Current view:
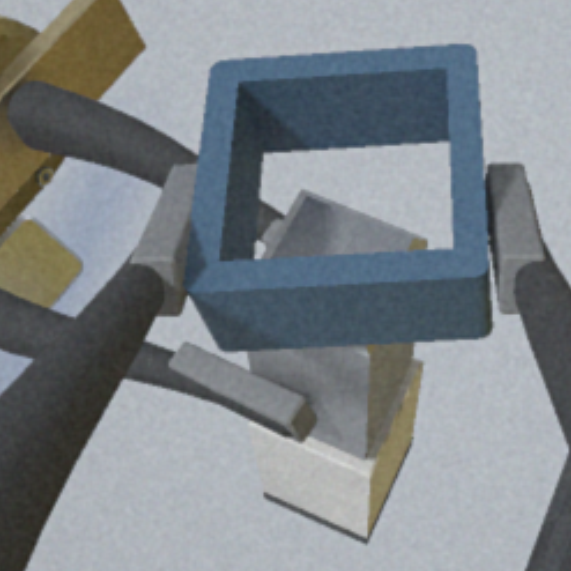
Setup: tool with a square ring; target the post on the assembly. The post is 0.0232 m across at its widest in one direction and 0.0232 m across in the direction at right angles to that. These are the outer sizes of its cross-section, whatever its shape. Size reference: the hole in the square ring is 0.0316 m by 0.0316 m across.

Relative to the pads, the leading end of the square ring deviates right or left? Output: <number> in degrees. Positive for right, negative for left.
+5

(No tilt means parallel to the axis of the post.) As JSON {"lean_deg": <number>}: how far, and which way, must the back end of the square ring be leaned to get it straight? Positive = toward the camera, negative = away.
{"lean_deg": 3}

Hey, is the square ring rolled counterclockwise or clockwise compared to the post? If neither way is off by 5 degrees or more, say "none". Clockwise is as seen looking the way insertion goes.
Counterclockwise

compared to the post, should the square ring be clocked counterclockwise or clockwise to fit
clockwise

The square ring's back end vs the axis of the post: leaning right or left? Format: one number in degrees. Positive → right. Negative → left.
-8

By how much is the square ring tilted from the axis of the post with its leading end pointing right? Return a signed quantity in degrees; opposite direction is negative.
+8

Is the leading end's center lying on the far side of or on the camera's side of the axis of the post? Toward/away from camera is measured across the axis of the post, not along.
Far side

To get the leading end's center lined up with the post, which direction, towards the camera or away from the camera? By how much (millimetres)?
2.7 mm towards

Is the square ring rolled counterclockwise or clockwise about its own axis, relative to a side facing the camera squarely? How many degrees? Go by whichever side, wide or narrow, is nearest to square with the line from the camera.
13 degrees clockwise
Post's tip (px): x=334, y=263
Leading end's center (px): x=356, y=228
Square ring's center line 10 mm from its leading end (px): x=347, y=192
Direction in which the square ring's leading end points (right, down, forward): [0.08, 0.55, 0.83]
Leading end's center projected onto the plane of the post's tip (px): x=356, y=248
